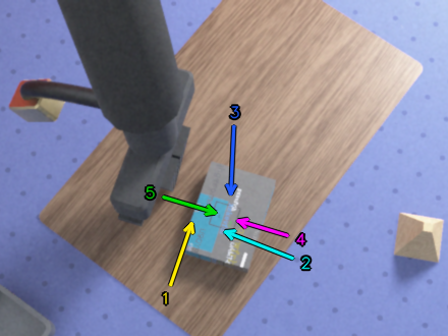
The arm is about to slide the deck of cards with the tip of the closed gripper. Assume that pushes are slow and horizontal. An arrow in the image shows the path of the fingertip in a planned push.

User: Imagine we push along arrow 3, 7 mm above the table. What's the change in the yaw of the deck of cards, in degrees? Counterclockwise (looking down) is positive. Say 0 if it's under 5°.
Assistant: 0
